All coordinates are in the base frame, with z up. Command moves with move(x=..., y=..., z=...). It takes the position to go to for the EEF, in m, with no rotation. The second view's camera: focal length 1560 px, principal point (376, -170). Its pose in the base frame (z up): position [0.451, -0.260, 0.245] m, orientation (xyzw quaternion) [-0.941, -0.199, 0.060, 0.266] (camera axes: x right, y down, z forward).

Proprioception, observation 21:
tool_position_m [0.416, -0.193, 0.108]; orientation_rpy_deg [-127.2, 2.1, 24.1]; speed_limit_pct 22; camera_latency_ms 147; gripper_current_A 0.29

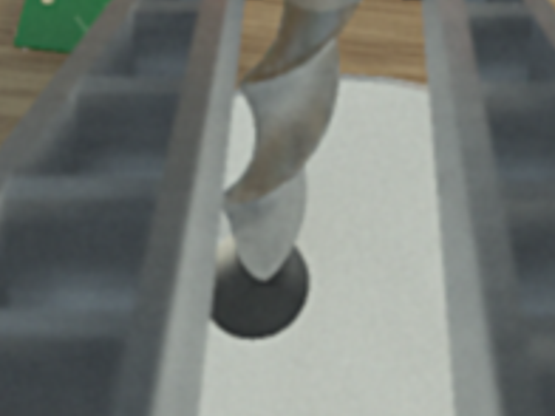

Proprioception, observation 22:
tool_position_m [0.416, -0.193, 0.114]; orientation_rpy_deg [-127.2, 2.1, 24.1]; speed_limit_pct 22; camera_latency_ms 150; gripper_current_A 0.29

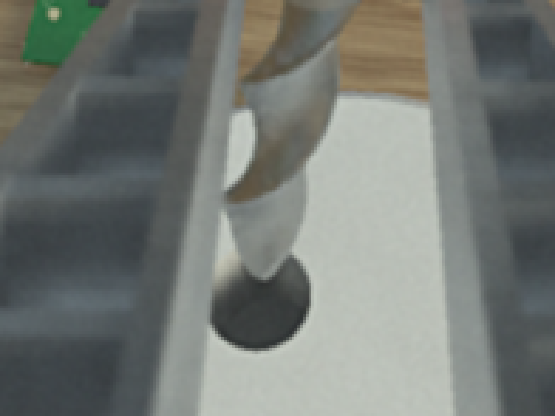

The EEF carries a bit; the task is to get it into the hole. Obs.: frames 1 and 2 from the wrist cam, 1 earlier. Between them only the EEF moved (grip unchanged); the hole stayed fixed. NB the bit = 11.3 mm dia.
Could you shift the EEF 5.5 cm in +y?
move(x=0.416, y=-0.138, z=0.114)

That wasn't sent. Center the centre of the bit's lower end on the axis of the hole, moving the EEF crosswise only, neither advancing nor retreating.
move(x=0.418, y=-0.197, z=0.114)

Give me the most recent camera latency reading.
150 ms
